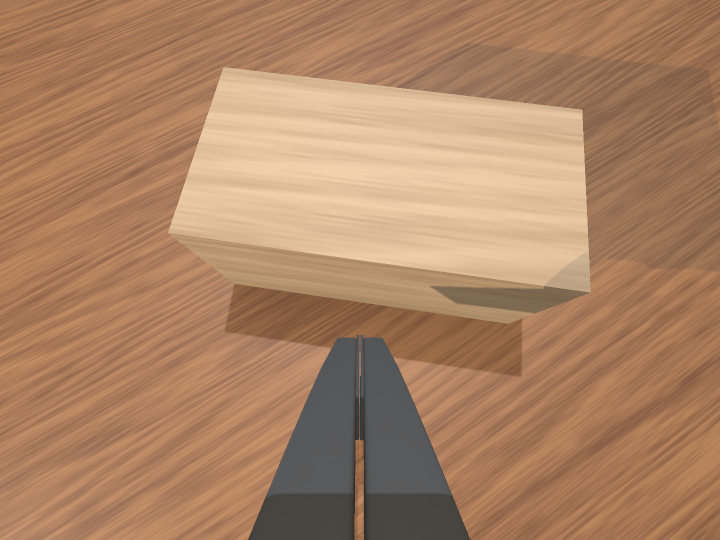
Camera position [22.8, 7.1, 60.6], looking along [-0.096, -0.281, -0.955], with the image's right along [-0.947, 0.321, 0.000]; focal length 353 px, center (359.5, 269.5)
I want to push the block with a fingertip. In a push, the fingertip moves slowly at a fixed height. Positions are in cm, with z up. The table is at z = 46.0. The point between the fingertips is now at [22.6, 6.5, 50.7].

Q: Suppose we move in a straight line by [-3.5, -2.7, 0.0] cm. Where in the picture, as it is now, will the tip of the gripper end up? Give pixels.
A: [441, 232]

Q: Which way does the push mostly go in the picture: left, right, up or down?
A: up

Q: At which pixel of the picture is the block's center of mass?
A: [381, 209]

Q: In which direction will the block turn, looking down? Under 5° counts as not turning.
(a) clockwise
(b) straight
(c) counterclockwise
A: c

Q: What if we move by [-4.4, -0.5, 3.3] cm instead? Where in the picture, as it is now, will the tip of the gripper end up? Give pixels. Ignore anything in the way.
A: [562, 249]

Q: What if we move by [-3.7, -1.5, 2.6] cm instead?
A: [495, 225]

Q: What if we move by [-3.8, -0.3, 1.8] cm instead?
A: [508, 283]

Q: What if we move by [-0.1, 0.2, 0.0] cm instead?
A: [367, 362]

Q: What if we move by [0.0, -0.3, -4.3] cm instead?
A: [357, 356]

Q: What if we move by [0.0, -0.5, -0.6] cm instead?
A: [354, 341]

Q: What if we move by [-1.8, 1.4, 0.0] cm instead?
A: [440, 385]
